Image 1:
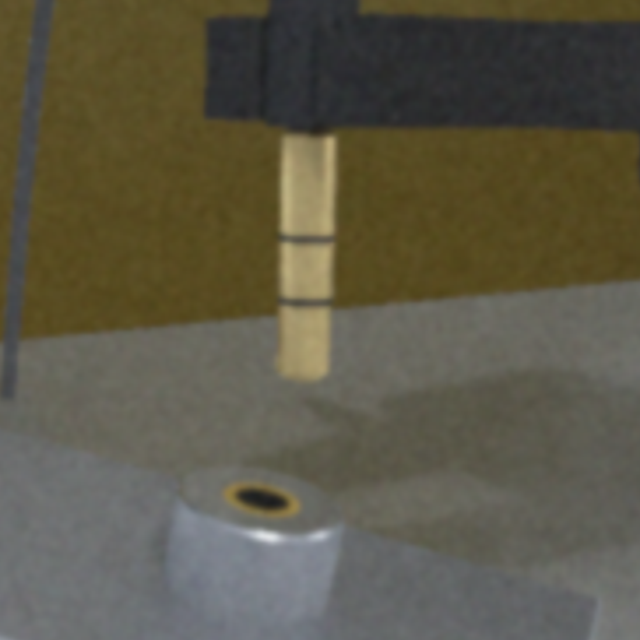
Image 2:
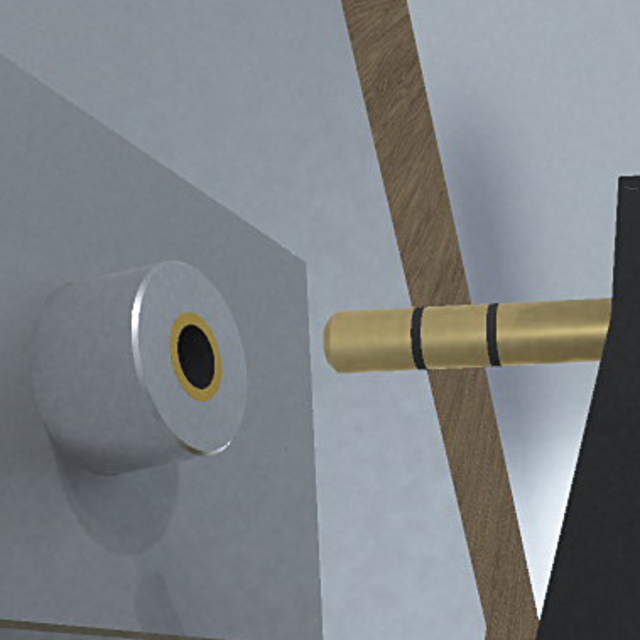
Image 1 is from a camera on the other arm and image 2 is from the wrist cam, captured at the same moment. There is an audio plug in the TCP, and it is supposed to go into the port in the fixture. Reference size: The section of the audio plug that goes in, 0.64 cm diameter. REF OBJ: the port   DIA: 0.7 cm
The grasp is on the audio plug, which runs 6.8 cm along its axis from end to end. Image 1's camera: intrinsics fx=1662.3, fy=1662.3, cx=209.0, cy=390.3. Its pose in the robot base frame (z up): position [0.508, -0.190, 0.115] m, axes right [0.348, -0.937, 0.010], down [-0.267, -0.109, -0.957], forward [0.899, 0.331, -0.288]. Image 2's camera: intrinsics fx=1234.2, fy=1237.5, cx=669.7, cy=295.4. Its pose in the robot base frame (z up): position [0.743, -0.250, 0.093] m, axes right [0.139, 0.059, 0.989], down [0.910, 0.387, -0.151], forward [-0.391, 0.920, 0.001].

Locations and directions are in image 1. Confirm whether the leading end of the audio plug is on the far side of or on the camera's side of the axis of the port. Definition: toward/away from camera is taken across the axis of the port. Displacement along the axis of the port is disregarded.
Far side
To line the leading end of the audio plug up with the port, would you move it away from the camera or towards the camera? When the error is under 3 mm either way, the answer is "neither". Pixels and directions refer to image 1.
neither
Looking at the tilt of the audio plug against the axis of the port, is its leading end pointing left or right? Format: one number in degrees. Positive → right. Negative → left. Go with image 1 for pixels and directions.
9
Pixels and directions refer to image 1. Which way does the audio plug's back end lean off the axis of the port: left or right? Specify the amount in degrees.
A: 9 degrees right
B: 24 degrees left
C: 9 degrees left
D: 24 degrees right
C
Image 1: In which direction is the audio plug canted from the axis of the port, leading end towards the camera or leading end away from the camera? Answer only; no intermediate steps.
Towards
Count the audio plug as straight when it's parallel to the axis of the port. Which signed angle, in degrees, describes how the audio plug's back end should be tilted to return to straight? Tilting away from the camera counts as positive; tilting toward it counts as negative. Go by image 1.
-8°
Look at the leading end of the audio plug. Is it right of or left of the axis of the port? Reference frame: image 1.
Right
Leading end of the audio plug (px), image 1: (302, 377)
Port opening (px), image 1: (262, 499)
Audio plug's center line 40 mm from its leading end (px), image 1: (312, 40)
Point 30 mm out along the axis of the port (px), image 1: (308, 267)
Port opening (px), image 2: (196, 356)
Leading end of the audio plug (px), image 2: (329, 342)
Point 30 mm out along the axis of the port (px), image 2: (463, 298)
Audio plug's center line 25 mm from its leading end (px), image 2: (575, 331)
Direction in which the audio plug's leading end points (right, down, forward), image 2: [-1.00, 0.05, 0.01]
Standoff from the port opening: 15.9 mm
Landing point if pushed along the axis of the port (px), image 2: (188, 373)
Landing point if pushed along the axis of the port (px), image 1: (278, 497)
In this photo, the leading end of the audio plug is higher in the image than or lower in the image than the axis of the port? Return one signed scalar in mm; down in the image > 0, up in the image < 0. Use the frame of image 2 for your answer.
1.5
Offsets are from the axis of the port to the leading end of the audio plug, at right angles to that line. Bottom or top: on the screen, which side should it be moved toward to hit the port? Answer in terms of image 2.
top
